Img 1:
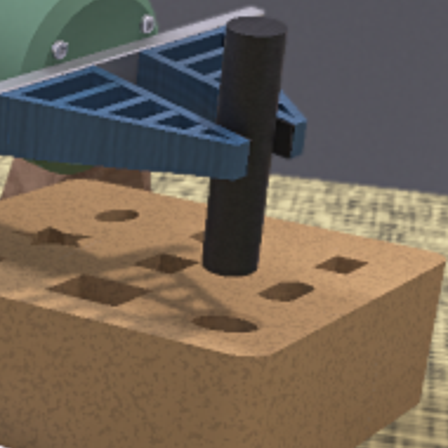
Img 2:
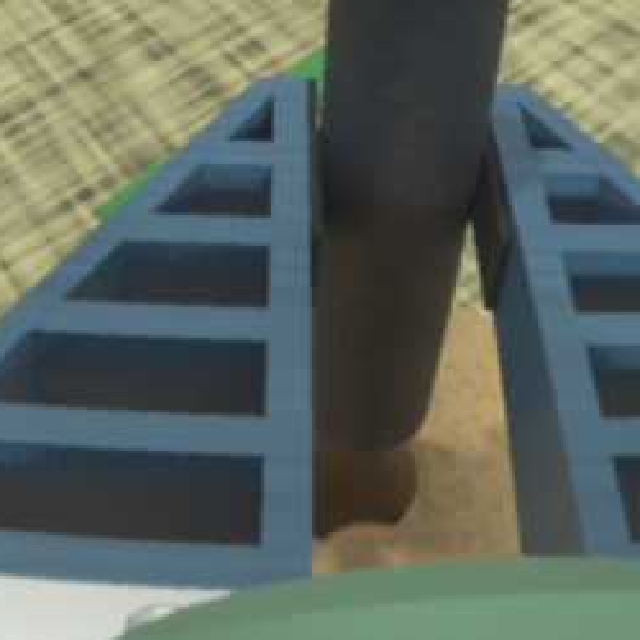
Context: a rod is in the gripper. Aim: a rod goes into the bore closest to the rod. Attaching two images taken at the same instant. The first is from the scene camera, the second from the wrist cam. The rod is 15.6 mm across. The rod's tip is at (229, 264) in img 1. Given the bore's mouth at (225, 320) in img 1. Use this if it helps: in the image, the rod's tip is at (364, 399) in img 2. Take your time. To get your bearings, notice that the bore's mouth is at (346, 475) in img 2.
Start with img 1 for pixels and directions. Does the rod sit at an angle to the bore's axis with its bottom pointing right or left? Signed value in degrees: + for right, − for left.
+1.1
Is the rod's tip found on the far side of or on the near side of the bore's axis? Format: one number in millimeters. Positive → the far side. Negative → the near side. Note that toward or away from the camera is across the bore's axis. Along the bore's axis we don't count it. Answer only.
-3.8
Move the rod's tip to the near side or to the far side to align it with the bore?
far side
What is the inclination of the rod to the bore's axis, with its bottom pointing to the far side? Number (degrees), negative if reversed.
+10.7
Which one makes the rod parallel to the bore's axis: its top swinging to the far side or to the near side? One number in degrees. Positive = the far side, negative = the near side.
+10.7
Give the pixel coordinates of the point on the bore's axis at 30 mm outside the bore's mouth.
(239, 214)
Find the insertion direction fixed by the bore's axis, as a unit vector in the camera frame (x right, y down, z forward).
[-0.07, 0.90, 0.42]
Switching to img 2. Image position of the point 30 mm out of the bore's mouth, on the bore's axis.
(326, 354)
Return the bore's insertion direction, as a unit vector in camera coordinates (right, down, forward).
[0.16, 0.69, 0.70]
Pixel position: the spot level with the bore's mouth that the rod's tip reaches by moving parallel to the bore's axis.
(372, 462)
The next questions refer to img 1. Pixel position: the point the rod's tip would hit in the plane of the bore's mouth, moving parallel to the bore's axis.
(221, 324)
